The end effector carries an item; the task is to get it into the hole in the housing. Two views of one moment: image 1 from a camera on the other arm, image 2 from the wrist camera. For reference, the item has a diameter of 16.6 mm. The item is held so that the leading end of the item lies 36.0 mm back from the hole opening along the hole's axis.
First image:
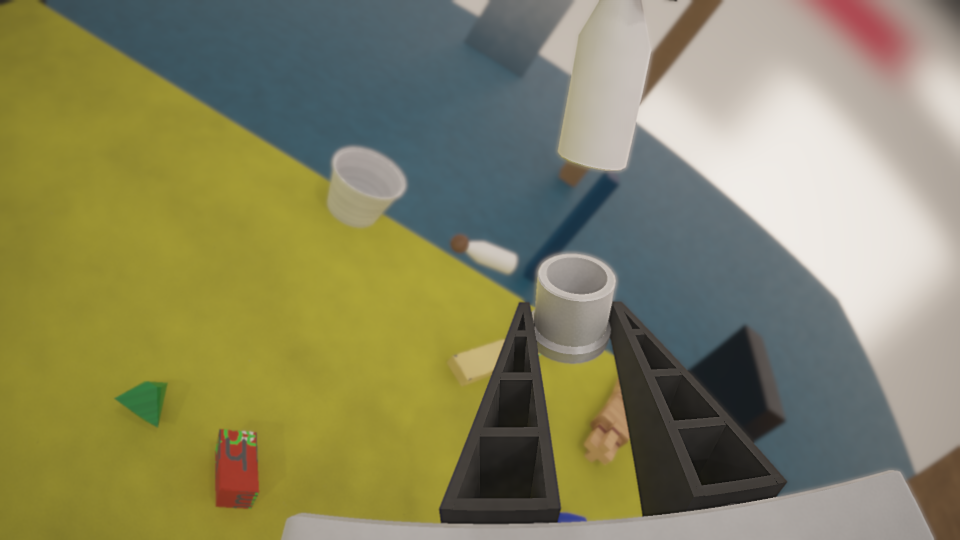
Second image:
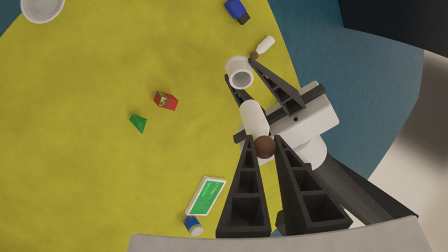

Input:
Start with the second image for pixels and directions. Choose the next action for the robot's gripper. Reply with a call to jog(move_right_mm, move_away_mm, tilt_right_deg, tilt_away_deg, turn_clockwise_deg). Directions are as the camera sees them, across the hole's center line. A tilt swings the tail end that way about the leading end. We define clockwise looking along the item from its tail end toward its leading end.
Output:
jog(-0.7, -3.3, -4, 9, 0)
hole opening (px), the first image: (577, 274)
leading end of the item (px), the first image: (591, 159)
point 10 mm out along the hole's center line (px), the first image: (581, 244)
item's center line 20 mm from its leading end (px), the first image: (608, 77)
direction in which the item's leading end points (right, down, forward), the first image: [-0.13, 0.87, 0.48]
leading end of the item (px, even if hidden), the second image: (249, 108)
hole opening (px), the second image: (241, 79)
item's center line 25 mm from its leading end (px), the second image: (256, 127)
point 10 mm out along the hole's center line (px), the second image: (243, 86)
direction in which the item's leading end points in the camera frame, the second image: [-0.11, -0.57, 0.81]
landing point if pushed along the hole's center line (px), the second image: (243, 82)
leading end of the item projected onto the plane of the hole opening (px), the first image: (576, 282)

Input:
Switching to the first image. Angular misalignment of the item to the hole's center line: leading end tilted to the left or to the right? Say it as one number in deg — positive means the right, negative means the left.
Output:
-6

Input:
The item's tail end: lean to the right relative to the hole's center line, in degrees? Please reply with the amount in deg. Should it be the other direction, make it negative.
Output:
6

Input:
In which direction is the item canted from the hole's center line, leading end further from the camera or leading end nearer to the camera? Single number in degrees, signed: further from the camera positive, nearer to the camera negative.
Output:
-9
